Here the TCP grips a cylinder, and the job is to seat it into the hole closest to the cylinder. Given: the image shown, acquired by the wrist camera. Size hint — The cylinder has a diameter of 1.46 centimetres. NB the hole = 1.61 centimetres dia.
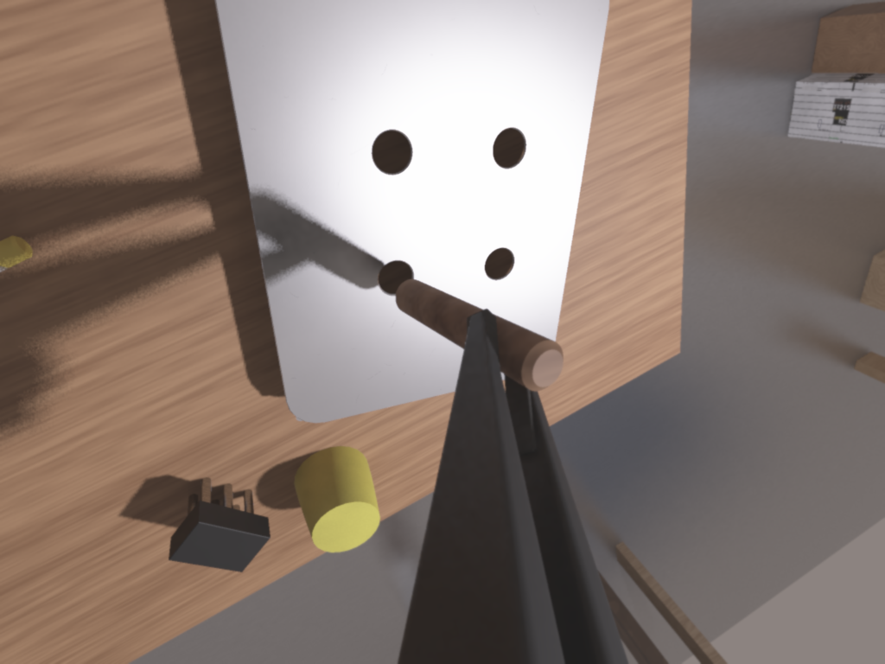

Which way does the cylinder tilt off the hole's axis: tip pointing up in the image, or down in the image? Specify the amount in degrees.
Down, 8 degrees
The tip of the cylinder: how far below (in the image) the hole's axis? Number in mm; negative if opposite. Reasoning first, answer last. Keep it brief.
Tip at (409, 295), hole at (396, 278)
Gap along the axis ≈ 18.8 mm
Pushed straight in, it lands at (395, 279)
Its miss has a component of 0.6 px down in the image
Scale that way ≈ 2.09 px/mm
Offset = 0.6 / 2.09 = 0.3 mm
Answer: 0.3
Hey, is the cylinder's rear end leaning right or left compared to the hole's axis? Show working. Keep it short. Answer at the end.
Tip at (409, 295)
50 mm back along its center line: (476, 331)
If it were straight, that would be at (460, 355)
The difference has a component of 17.6 px right
At about 2.84 px/mm, that's 17.6 / 2.84 = 6.2 mm
Its rear end leans asin(6.2 / 50) = 7° that way, so its tip points left
Answer: Right
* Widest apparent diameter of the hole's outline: 36 px
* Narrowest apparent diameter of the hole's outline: 32 px
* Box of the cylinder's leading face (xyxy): [397, 282, 420, 307]
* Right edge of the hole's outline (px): (413, 275)
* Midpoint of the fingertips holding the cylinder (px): (499, 335)
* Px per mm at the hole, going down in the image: 2.1
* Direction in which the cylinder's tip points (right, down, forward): [-0.50, -0.30, 0.82]
